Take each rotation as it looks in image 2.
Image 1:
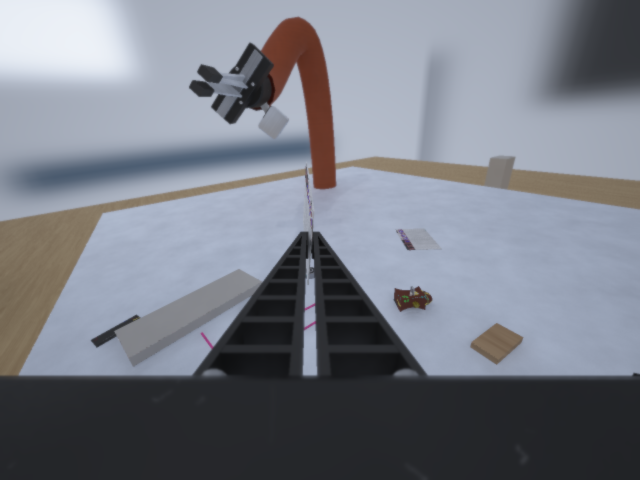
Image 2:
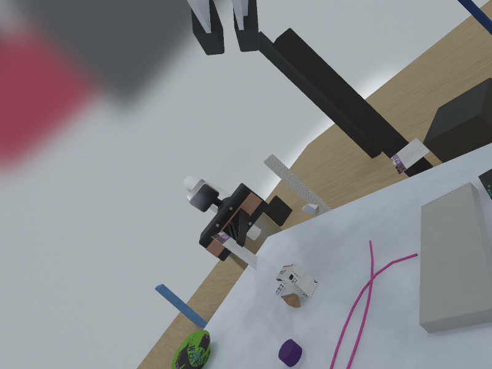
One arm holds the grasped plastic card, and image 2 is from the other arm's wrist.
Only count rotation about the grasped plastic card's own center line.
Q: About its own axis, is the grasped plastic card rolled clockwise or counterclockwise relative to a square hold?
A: Counterclockwise
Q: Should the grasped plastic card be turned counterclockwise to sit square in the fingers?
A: No
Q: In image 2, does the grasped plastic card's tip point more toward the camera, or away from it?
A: Toward
